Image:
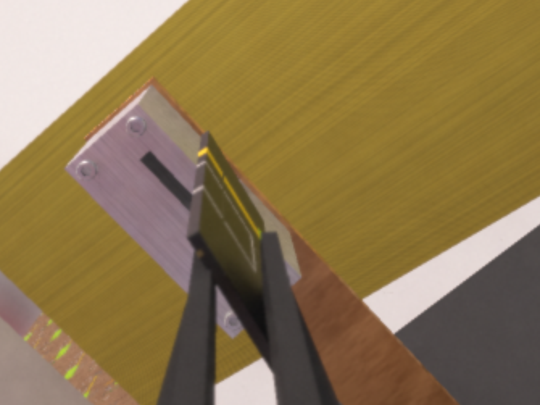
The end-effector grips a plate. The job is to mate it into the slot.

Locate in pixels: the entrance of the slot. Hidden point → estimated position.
(182, 194)

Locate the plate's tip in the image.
(232, 177)

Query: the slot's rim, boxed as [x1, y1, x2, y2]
[139, 150, 224, 237]

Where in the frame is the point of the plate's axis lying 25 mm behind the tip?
(234, 204)

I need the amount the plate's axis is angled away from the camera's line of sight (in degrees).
17.8

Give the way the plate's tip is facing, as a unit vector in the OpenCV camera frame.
[-0.09, -0.10, 0.99]

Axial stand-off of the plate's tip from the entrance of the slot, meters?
0.0096 m

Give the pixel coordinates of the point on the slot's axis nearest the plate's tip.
(180, 204)

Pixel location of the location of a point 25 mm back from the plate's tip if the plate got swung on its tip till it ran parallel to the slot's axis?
(234, 204)

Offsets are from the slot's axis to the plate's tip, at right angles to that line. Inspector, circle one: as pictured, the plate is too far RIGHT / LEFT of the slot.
Right

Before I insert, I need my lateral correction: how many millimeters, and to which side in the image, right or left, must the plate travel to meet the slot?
16.6 mm, left

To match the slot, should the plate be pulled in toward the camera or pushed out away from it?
Pushed out

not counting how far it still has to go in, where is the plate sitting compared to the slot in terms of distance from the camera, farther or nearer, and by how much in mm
nearer, 10.1 mm

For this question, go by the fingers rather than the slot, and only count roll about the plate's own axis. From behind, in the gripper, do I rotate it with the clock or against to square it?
with

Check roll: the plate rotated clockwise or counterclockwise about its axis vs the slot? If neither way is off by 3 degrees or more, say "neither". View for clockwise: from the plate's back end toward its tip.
clockwise

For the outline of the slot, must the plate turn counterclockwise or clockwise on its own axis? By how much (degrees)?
11.4 degrees counterclockwise
